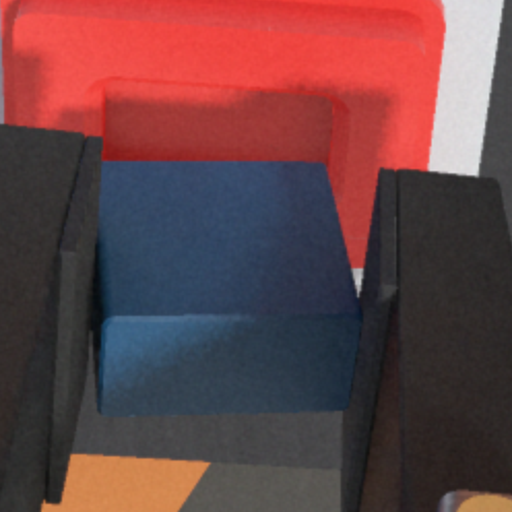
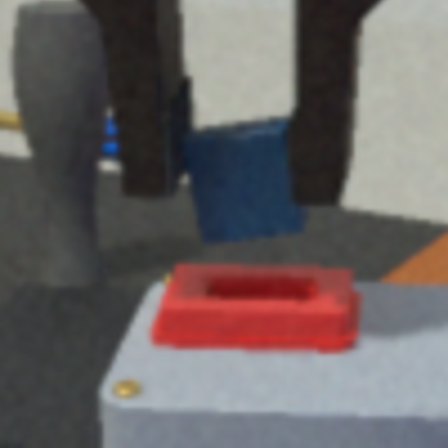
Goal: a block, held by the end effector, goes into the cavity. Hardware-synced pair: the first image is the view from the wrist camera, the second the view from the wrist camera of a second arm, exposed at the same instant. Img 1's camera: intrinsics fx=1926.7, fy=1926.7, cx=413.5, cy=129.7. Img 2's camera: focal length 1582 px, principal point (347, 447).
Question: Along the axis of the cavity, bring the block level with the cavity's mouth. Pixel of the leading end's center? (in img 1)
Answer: (216, 119)
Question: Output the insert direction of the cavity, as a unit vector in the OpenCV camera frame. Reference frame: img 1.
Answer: [-0.01, -0.59, 0.81]
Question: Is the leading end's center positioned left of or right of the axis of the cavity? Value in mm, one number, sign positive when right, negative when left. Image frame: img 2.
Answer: -0.3
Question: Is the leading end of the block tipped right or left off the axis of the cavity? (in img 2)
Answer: right
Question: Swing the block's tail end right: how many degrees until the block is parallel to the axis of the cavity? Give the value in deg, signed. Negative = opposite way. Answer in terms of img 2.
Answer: 10
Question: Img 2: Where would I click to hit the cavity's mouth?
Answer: (258, 287)
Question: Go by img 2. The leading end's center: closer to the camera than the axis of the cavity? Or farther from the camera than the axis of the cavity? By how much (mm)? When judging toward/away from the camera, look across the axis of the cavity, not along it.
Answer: closer, 3.3 mm
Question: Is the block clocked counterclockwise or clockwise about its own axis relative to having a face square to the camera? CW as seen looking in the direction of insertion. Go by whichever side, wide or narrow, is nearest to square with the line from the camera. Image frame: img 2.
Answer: clockwise
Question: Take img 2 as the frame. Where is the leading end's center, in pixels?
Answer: (256, 230)
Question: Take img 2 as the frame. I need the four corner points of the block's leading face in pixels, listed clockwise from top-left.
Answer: (210, 228), (309, 215), (303, 233), (201, 246)
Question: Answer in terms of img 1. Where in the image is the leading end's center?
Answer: (205, 207)
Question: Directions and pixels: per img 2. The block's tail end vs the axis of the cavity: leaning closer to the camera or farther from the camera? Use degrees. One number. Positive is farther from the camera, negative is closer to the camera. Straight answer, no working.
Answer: 0
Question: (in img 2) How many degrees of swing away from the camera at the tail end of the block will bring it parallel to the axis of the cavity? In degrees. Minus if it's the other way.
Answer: 0
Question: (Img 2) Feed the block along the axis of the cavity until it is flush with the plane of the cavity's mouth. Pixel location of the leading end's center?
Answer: (256, 293)
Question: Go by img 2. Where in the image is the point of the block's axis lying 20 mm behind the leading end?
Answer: (236, 132)
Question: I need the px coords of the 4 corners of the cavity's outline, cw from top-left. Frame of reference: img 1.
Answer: (100, 89), (335, 106), (326, 204), (100, 188)
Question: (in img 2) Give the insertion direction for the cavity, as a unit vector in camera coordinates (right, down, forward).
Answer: [-0.01, 0.90, 0.43]
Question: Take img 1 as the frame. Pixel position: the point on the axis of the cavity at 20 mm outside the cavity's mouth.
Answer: (198, 289)
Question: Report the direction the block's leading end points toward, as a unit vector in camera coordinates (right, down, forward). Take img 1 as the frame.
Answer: [-0.18, -0.58, 0.80]
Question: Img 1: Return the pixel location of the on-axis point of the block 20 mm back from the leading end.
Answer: (230, 362)
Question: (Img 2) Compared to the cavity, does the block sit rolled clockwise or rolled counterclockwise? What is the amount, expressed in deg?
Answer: clockwise, 3°
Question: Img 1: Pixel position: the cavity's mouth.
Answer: (215, 147)
